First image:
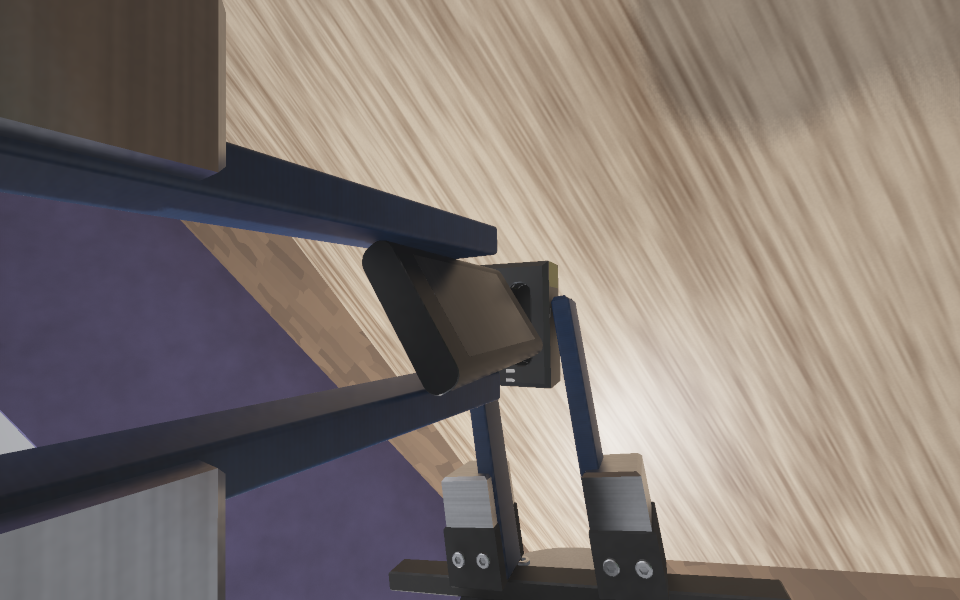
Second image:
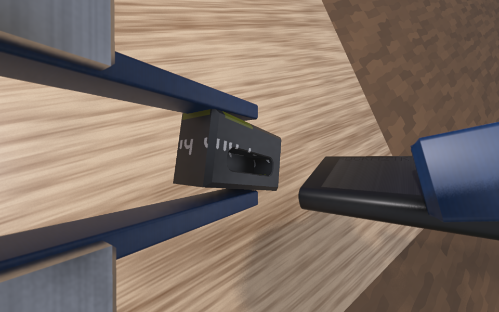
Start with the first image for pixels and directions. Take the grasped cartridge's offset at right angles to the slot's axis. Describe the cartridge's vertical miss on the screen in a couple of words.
Too far up

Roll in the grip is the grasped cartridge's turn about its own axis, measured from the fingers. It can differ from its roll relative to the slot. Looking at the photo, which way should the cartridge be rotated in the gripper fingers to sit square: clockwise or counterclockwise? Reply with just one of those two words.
clockwise

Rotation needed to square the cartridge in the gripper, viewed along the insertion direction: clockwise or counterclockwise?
Clockwise

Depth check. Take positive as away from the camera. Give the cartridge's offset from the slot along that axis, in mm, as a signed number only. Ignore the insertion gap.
-4

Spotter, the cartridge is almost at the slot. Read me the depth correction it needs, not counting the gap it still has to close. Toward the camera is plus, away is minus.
-4 mm

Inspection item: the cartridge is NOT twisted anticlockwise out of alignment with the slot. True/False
False
